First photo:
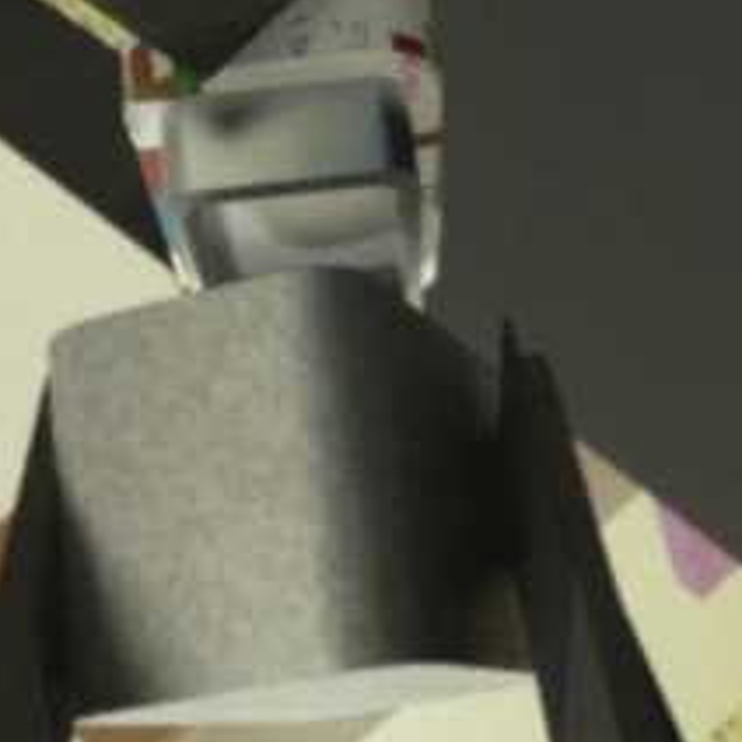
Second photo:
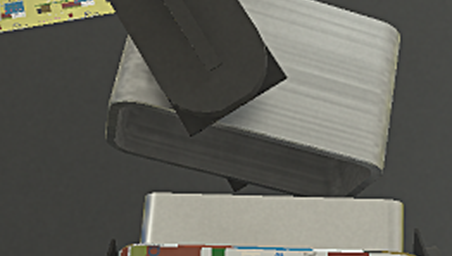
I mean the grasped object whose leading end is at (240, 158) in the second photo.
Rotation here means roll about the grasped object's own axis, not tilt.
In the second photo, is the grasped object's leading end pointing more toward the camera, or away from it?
toward

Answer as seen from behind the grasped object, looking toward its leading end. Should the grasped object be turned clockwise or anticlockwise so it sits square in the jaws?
clockwise

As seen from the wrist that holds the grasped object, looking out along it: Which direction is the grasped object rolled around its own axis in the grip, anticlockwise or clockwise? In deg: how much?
22° anticlockwise
